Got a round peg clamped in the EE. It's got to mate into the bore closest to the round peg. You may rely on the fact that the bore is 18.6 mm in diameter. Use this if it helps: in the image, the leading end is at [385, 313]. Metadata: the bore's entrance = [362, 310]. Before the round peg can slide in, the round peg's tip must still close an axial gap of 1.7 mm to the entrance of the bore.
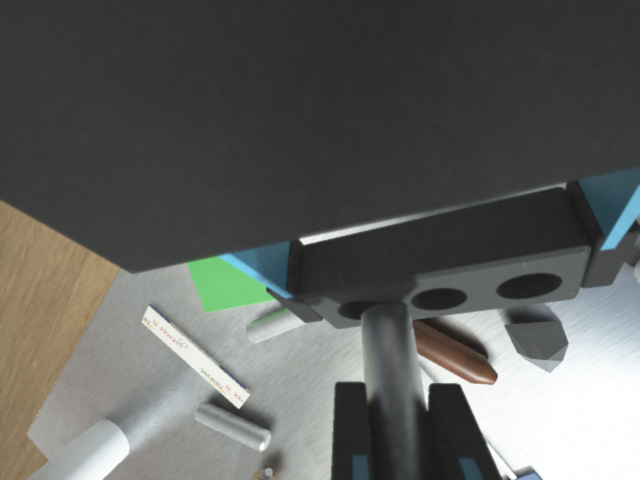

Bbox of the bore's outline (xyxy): [337, 300, 387, 320]
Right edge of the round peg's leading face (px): [404, 312]
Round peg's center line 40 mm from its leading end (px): [398, 433]
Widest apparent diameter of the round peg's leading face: 38 px
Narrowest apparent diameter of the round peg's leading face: 22 px
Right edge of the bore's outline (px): [388, 310]
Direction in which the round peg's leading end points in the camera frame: [0.04, -0.69, 0.72]
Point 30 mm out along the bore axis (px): [365, 398]
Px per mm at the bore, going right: 2.7
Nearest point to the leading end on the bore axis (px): [362, 315]
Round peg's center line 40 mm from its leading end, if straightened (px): [394, 439]
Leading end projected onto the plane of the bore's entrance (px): [384, 309]
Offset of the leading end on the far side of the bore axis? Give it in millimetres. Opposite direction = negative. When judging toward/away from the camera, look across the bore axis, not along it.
-0.7
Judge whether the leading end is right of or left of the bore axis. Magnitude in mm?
Right, 8.1 mm
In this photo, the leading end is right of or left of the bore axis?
Right
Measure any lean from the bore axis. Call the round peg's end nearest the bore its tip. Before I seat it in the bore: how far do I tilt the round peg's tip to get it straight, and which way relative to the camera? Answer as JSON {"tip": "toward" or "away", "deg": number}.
{"tip": "toward", "deg": 13}
